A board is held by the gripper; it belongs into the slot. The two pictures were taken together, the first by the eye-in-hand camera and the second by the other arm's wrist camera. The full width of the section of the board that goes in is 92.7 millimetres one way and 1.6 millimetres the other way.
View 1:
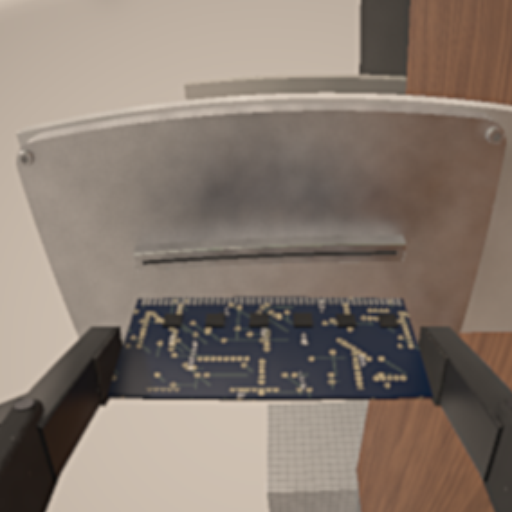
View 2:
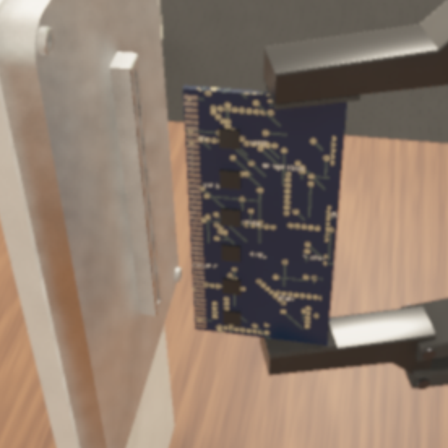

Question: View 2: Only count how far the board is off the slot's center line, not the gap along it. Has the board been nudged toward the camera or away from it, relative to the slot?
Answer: Toward it
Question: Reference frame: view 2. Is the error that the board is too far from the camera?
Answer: No
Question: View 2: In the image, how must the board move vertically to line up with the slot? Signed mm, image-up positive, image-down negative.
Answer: +5.3 mm
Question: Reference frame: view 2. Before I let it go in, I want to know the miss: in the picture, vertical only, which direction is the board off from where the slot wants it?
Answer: Down
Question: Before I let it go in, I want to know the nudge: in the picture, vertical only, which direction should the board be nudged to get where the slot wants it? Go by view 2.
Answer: Up
